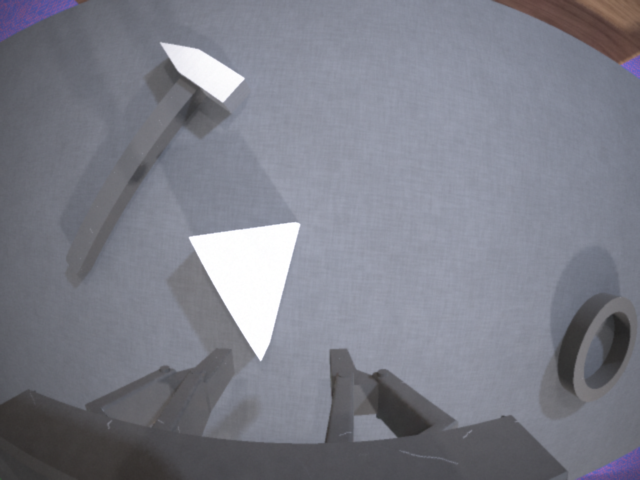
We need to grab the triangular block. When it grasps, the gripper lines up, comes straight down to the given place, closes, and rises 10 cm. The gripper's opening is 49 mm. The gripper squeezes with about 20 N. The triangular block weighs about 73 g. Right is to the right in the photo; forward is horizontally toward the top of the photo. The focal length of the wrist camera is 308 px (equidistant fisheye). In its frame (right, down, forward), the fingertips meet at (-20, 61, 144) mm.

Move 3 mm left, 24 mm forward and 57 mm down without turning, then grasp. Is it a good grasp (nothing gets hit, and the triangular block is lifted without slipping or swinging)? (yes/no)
no

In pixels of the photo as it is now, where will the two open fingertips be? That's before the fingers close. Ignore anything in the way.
(250, 294) and (323, 293)

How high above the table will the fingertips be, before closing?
3 mm
